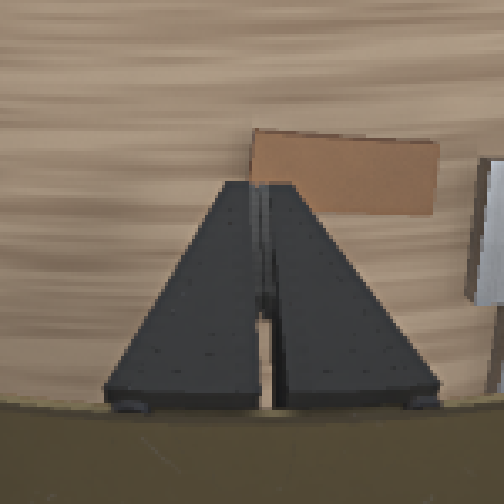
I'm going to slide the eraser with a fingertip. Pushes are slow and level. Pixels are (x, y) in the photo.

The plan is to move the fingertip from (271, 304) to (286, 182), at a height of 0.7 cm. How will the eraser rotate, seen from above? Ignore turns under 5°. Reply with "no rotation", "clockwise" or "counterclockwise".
clockwise

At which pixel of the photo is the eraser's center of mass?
(342, 173)
